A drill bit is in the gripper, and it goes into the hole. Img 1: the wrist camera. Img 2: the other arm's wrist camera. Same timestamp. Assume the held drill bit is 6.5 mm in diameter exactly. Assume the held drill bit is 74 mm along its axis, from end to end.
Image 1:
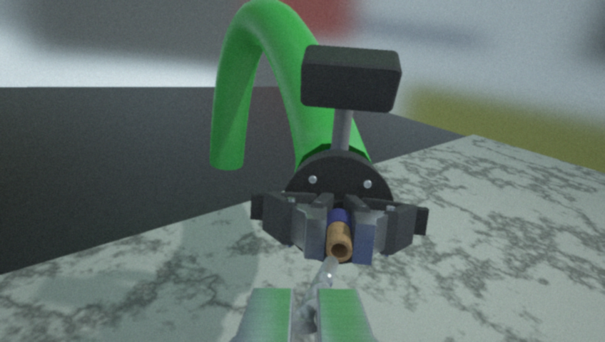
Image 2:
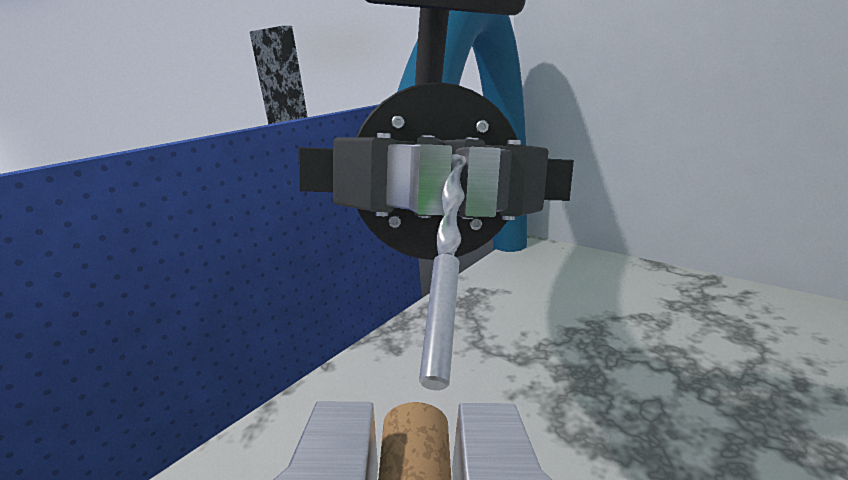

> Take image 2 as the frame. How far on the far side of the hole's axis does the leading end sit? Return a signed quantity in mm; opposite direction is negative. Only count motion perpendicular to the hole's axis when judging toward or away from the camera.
+1

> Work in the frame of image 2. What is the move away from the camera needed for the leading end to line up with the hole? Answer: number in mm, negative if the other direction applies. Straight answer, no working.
-1

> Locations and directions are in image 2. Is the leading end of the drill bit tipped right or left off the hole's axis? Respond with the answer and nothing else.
left

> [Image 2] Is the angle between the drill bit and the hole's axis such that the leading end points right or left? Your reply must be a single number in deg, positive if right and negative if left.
-7

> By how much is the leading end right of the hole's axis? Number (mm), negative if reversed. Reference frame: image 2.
+4

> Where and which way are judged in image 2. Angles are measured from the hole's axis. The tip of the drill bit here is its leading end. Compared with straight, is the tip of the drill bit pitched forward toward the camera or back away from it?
The tip is pitched back away from the camera.

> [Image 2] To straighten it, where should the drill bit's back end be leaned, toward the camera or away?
It should be leaned away from the camera.
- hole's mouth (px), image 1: (339, 251)
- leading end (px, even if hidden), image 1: (331, 263)
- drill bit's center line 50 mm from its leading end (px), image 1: (316, 295)
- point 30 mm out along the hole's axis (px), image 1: (340, 292)
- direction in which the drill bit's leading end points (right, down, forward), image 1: [0.17, 0.09, 0.98]
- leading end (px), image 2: (433, 385)
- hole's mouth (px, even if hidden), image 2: (415, 423)
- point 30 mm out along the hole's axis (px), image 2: (417, 322)
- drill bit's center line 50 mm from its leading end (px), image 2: (451, 213)
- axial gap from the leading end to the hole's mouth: 10 mm
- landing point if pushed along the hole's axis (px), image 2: (435, 425)
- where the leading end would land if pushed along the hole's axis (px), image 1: (331, 251)

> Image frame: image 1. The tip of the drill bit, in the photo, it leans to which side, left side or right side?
right

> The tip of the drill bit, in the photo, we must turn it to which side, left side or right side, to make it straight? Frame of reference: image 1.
left
